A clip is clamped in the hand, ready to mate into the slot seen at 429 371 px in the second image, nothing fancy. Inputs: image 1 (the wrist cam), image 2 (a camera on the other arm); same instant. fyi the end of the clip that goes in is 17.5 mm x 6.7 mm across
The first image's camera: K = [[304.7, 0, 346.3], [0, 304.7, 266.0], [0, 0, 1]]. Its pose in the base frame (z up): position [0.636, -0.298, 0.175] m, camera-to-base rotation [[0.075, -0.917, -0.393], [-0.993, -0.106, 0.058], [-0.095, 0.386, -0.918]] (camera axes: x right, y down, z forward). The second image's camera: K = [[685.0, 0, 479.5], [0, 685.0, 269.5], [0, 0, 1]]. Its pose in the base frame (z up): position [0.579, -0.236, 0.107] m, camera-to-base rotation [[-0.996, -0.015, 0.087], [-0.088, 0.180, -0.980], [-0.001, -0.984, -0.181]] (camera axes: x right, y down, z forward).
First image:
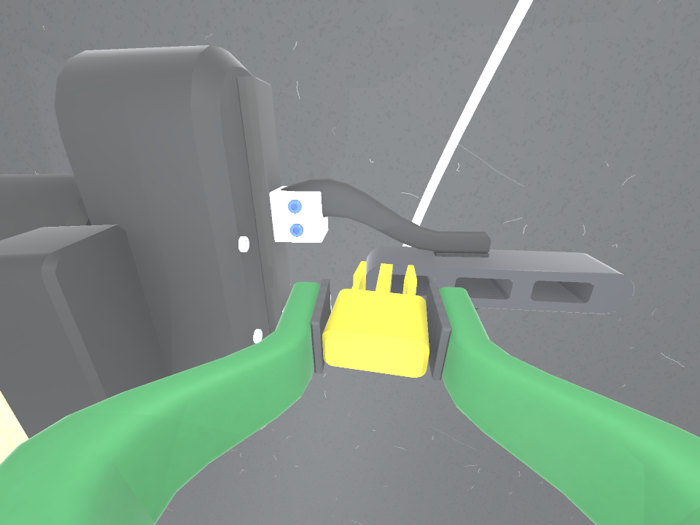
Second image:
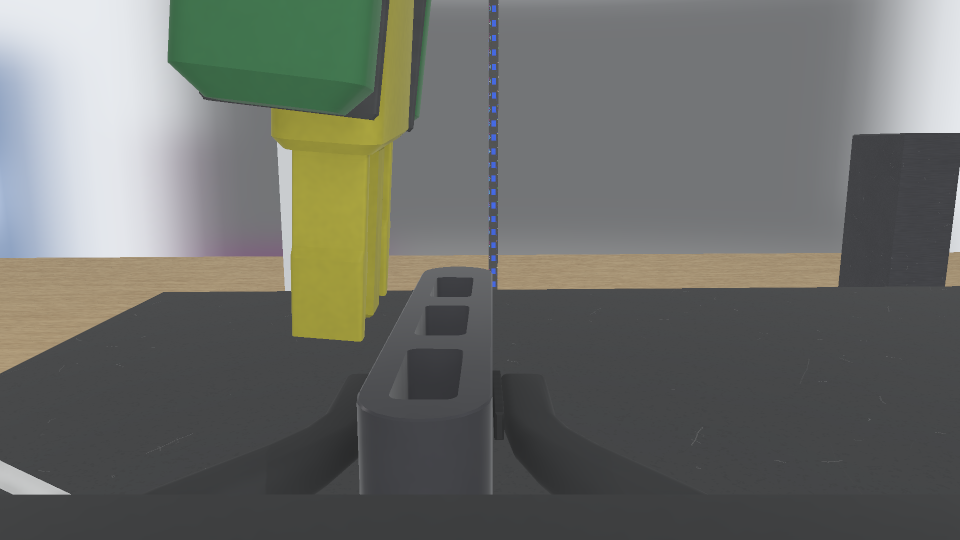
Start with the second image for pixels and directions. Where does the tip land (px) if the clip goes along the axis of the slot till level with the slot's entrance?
(347, 394)

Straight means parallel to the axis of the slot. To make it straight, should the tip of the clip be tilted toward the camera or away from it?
The tip should be tilted 6° toward the camera.

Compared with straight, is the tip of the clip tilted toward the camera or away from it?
The tip is tilted 6° away from the camera.

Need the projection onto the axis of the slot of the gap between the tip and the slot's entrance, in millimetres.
9 mm

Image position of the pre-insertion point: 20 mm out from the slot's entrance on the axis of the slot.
(427, 203)

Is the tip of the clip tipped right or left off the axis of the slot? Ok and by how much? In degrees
left, 4 deg

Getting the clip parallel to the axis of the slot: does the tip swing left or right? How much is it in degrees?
right, 4 deg

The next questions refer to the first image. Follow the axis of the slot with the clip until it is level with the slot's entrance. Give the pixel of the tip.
(385, 261)

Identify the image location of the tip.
(386, 273)

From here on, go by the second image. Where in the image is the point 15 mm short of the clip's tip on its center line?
(347, 170)

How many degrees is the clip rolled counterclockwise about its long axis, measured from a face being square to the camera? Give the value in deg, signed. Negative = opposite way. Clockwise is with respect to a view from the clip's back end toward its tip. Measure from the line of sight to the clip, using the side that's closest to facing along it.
-12

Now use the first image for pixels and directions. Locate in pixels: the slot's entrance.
(407, 285)

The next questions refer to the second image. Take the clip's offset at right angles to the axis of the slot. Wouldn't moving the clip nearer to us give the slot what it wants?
No

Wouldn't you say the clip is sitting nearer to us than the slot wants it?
Yes

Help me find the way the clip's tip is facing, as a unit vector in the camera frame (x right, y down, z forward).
[-0.08, 0.96, 0.27]

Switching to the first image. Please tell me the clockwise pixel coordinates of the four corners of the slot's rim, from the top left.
(380, 273), (436, 276), (433, 296), (379, 293)

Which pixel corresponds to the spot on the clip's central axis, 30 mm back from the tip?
(376, 337)

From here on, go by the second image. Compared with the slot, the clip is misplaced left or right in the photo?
Left

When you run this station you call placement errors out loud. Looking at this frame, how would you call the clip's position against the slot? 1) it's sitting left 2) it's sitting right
1

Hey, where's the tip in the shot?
(344, 311)

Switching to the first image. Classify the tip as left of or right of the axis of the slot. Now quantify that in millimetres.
left, 6 mm
